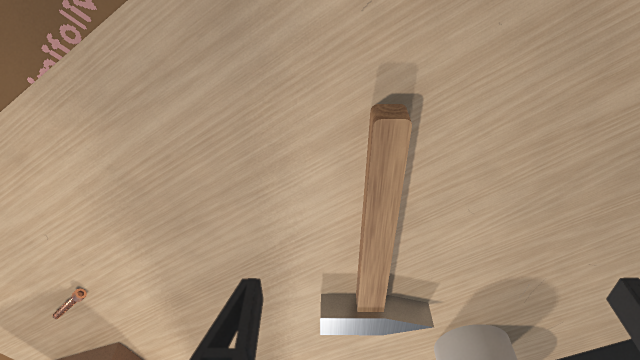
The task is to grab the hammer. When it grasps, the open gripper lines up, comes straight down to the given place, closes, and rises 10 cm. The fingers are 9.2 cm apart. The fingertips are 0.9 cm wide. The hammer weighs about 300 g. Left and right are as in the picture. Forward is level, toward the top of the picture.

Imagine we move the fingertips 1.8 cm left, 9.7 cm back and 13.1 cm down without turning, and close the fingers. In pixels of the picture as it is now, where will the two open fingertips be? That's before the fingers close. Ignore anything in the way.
(270, 218) and (410, 217)

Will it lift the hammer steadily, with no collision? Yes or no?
No
